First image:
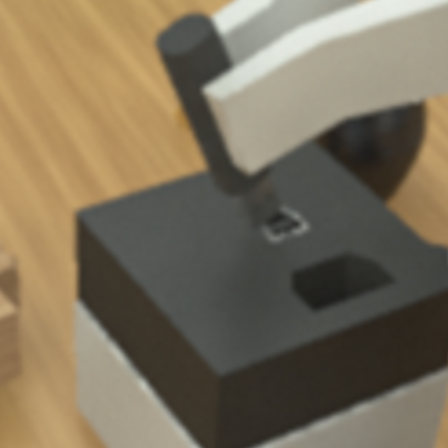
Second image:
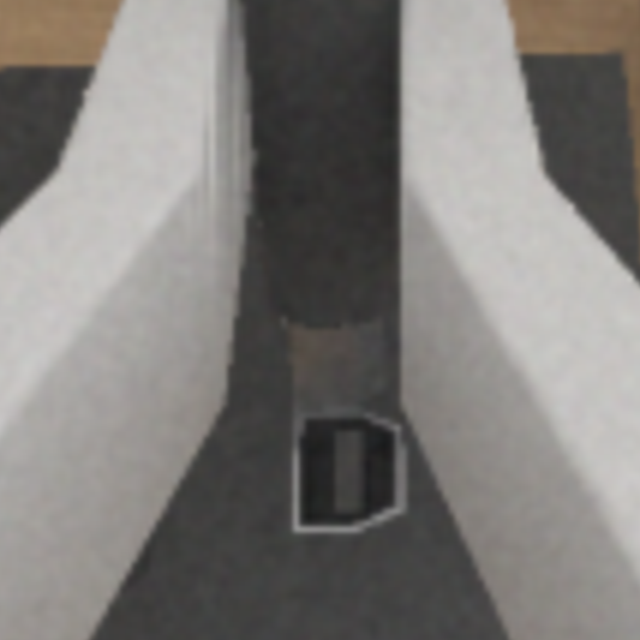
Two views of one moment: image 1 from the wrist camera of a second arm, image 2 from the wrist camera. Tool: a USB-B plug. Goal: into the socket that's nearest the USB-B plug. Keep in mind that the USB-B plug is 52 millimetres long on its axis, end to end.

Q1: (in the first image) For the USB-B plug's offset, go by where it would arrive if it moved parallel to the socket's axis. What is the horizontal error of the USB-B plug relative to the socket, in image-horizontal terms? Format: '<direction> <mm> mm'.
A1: left 5 mm
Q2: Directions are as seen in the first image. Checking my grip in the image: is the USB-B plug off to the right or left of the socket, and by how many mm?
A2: Left, 5 mm
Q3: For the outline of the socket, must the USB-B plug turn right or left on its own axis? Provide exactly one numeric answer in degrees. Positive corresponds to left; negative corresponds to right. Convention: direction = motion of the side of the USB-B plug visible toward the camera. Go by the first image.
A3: 9
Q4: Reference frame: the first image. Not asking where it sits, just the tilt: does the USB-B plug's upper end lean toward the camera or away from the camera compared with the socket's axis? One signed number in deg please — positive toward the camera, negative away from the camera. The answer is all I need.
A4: 11
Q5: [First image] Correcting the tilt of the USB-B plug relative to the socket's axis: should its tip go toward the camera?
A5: yes
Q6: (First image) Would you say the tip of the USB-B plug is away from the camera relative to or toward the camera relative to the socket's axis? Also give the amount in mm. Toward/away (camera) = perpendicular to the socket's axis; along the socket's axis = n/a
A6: toward, 4 mm
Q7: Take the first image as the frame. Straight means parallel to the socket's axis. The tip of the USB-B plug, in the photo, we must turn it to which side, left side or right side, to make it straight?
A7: left
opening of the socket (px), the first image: [279, 223]
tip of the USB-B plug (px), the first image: [258, 213]
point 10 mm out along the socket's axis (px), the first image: [283, 186]
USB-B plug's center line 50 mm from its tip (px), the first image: [188, 40]
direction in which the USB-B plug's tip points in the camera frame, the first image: [0.32, 0.53, 0.79]
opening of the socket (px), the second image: [348, 469]
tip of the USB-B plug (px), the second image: [335, 370]
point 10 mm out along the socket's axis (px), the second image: [338, 436]
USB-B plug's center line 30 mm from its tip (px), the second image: [323, 91]
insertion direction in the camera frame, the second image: [0.04, 0.55, 0.84]
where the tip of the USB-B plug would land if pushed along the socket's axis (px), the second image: [340, 388]
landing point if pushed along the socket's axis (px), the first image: [256, 233]
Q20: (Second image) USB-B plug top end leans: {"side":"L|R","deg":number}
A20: {"side":"R","deg":8}
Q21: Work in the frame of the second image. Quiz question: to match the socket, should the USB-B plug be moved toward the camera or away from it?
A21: Toward it
